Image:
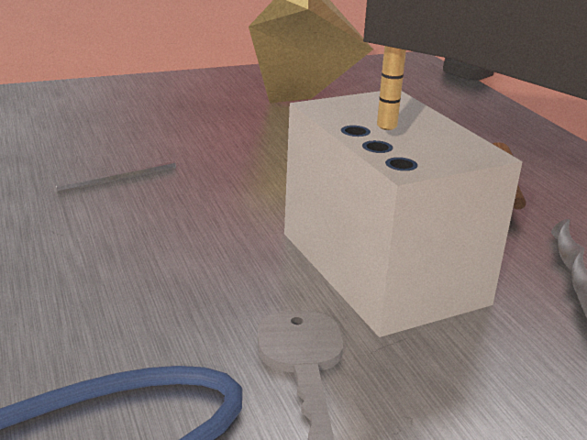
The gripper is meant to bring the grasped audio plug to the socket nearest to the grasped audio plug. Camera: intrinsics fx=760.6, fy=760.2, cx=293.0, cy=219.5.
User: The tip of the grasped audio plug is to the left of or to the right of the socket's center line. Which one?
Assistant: Right
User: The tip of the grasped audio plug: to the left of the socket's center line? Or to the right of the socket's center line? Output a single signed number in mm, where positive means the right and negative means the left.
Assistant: 2.2
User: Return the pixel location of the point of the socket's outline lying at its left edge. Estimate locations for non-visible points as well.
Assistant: (366, 145)
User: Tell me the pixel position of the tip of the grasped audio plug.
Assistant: (386, 127)
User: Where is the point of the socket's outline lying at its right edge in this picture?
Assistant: (388, 147)
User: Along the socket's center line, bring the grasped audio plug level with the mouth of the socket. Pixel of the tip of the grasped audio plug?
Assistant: (384, 145)
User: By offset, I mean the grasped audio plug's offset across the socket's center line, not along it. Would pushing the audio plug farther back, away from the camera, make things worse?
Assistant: Yes
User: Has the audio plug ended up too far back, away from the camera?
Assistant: Yes
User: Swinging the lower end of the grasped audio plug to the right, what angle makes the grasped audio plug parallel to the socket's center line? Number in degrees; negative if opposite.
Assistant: 0.0
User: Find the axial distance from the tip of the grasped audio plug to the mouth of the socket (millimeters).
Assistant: 5.9 mm
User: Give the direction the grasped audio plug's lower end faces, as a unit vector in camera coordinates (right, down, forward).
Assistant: [-0.04, 0.87, 0.49]
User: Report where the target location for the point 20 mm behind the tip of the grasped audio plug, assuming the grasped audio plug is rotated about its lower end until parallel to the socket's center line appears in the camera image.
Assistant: (393, 64)
